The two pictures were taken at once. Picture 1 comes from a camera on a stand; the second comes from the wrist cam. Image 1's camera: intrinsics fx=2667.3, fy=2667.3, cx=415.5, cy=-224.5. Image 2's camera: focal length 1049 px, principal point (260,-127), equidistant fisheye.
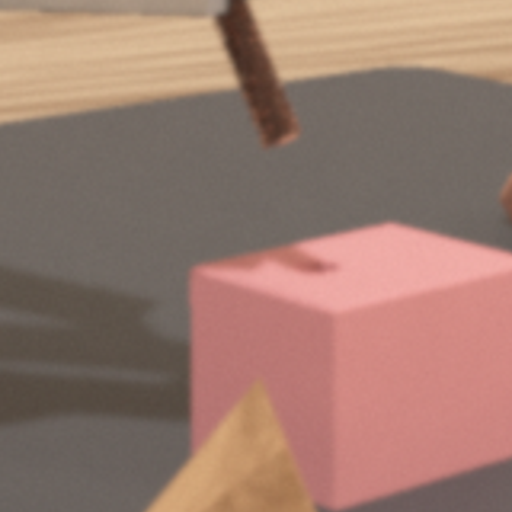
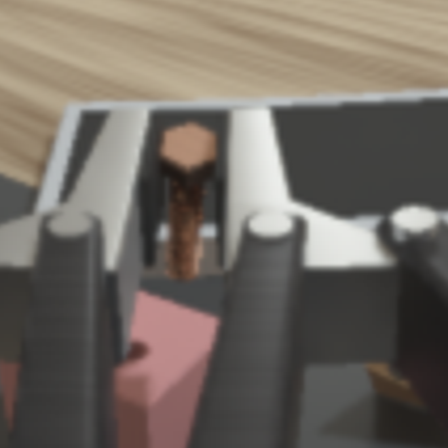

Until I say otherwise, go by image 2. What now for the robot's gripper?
Swing the held screw's tail end 3° left and 21° away from the camera, pivoting on its lower end. Shift the held screw 8.7 mm left and 1.9 mm away from the camera. Then guide it straight in.
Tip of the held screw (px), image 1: (282,139)
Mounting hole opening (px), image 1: (315,267)
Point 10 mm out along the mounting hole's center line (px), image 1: (315,181)
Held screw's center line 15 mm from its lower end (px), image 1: (232,15)
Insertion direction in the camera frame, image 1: [0.00, 1.00, 0.07]
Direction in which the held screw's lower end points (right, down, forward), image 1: [0.36, 0.93, 0.06]
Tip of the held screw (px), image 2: (182,269)
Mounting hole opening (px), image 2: (132,350)
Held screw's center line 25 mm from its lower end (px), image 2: (188,160)
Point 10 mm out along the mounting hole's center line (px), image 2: (127,300)
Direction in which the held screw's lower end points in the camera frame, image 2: [-0.09, 0.84, 0.53]
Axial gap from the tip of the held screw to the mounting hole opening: 16.5 mm
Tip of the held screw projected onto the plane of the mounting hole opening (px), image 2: (187,354)
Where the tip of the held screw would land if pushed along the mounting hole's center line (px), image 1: (283,285)

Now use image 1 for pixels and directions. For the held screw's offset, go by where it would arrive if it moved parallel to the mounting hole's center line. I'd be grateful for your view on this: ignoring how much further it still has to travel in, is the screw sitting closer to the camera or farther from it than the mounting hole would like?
closer

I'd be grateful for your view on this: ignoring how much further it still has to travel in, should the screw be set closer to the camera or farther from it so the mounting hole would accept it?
farther
